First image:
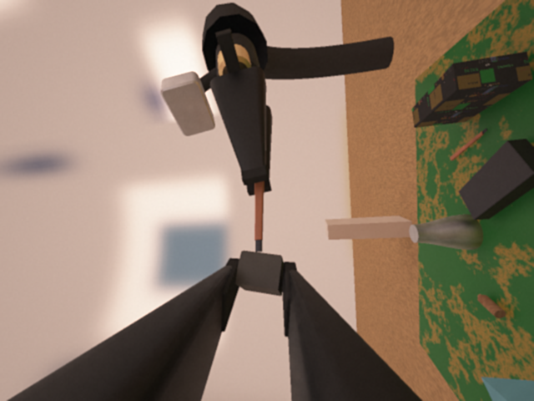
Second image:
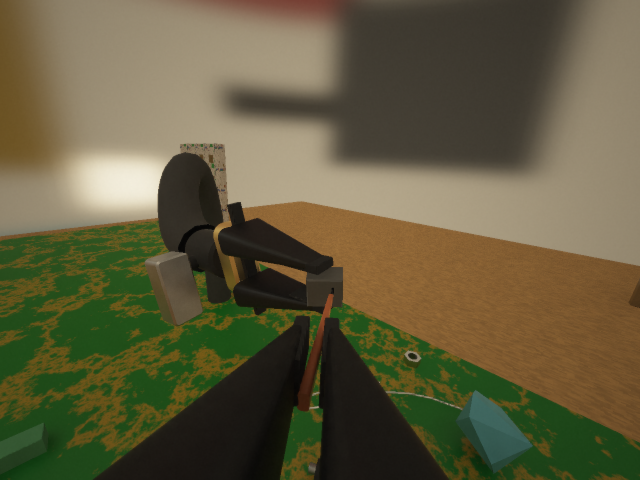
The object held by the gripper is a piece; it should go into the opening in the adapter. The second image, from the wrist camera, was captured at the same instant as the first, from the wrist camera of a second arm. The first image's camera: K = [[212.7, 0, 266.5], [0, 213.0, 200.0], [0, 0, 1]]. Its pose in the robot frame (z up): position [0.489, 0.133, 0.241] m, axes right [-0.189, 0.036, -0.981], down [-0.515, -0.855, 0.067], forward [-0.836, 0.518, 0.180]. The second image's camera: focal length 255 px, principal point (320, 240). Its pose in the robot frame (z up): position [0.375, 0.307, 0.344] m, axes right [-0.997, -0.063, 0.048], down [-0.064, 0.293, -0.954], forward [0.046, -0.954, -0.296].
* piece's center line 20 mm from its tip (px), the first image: (259, 218)
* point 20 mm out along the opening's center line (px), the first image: (266, 227)

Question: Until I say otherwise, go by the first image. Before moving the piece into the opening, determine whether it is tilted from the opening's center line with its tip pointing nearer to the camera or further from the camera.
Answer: further

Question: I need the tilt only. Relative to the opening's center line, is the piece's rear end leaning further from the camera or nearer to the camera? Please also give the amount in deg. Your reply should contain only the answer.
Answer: nearer, 4°
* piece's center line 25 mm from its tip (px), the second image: (326, 315)
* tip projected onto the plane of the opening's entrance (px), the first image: (257, 259)
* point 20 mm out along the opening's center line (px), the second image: (331, 312)

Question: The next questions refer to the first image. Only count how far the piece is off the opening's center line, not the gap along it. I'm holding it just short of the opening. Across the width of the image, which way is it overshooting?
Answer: To the left.

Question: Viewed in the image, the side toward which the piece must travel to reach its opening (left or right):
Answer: Right

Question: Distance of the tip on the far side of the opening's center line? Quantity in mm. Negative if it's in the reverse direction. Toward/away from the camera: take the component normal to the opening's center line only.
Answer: 0.3
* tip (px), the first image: (258, 251)
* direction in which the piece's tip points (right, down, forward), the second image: [0.17, -0.27, 0.95]

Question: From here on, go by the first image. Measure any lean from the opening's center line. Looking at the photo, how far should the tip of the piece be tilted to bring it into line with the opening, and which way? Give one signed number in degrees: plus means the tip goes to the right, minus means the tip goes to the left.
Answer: -10°

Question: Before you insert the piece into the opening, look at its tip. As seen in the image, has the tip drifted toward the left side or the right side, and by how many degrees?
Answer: The right side, 10 degrees
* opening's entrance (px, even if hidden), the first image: (261, 260)
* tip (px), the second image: (332, 292)
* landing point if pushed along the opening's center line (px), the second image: (332, 287)

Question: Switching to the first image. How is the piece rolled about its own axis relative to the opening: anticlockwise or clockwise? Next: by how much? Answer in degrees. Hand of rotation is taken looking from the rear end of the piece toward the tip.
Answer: Can't tell exactly from this view: probably between 13° clockwise and 22° anticlockwise. A closer look or another angle would help.
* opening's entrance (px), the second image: (332, 290)
